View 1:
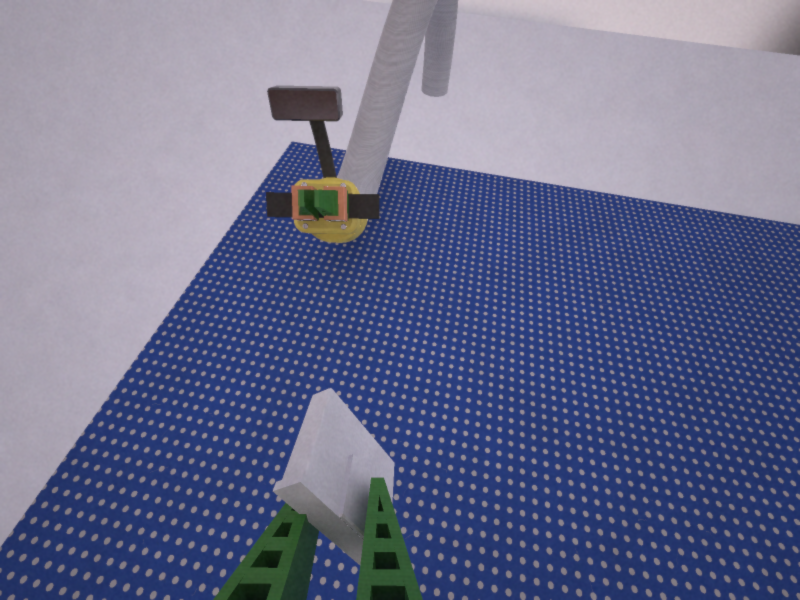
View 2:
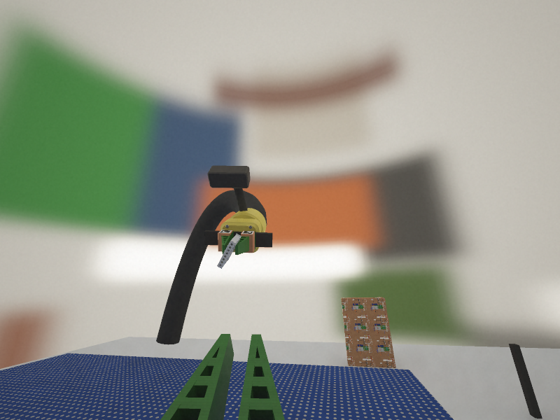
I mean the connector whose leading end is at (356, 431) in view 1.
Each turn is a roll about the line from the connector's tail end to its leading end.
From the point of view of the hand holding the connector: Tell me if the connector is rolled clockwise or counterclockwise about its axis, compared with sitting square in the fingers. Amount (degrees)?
28° counterclockwise

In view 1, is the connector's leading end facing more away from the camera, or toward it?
Away

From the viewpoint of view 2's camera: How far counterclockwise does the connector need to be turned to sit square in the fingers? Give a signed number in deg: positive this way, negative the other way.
28

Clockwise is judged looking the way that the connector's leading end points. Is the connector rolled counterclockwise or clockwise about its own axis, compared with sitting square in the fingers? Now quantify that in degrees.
28° counterclockwise
